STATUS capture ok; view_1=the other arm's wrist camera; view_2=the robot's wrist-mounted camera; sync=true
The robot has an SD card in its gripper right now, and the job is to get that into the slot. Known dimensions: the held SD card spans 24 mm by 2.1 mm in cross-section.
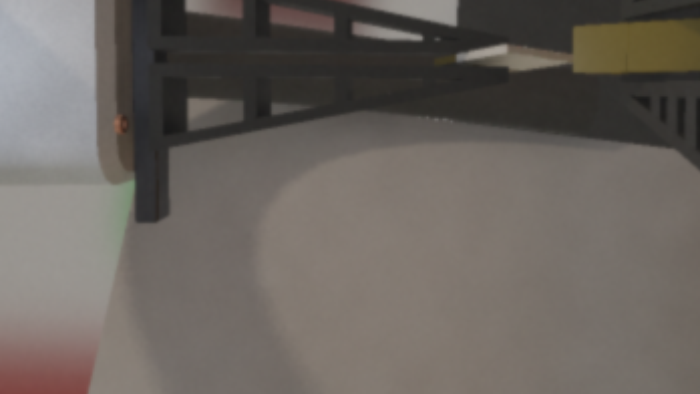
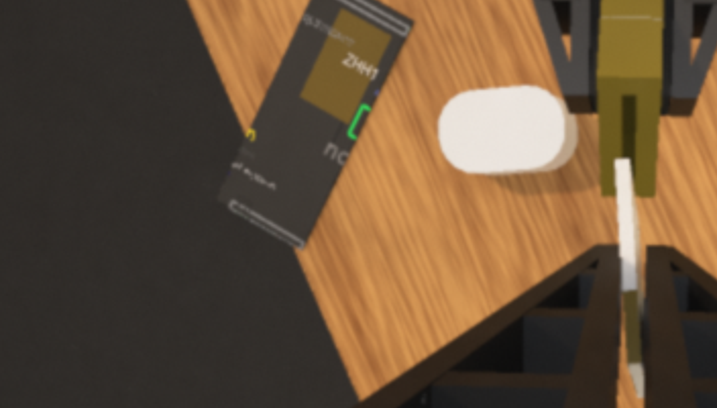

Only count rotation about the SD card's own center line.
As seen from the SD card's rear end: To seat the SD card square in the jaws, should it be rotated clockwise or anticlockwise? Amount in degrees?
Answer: Clockwise, 4 deg
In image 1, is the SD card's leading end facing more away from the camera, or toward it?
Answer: Toward
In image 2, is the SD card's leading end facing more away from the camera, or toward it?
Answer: Away
